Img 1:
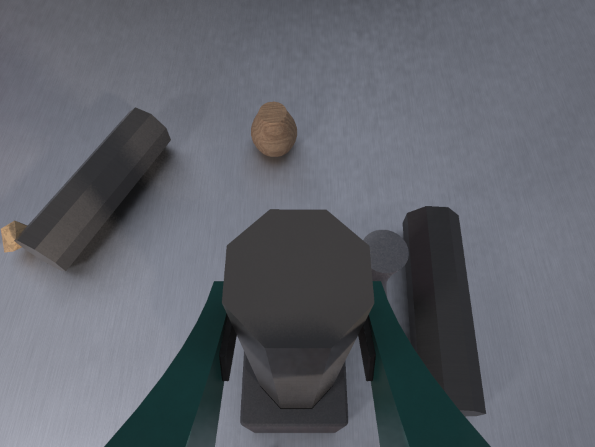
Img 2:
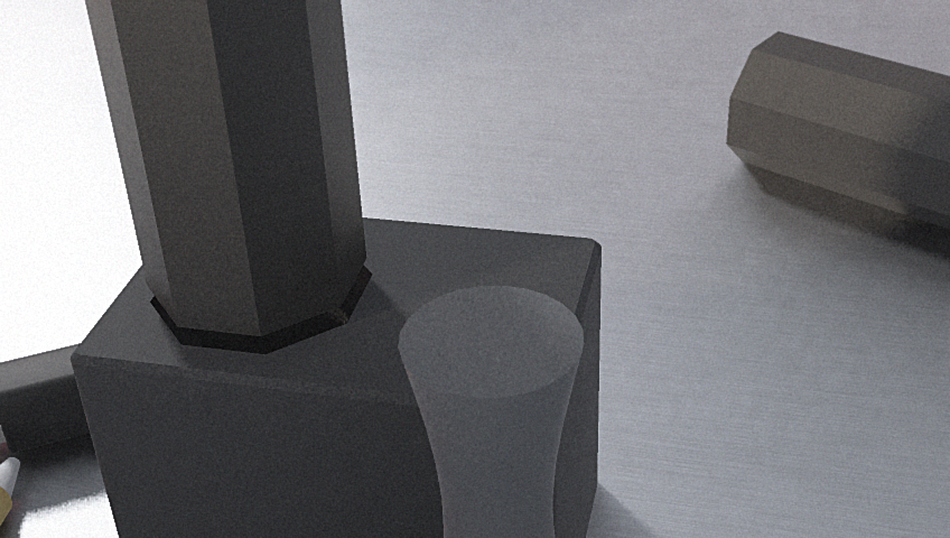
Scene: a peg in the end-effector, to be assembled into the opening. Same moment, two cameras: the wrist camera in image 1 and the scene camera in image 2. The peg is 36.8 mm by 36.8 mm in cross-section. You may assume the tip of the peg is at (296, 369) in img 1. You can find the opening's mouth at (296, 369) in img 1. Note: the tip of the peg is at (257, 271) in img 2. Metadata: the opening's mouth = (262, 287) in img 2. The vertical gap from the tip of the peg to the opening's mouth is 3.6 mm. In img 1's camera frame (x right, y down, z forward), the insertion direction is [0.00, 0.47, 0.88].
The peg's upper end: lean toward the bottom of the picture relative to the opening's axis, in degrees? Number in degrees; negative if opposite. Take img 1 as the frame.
-0.2
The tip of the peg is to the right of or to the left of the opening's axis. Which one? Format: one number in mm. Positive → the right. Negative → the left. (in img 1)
0.0
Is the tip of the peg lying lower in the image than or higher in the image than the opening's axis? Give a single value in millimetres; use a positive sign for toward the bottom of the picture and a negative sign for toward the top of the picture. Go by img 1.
0.4
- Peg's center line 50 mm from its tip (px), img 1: (296, 347)
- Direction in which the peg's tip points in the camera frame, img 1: [-0.01, 0.48, 0.88]
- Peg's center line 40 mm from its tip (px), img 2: (226, 70)
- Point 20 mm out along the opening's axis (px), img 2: (247, 193)
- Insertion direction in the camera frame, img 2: [0.04, 0.82, 0.56]
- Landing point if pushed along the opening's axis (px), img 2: (260, 287)
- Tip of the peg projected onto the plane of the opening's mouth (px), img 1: (296, 370)
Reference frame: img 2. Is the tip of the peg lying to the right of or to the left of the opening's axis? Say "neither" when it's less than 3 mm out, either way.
neither
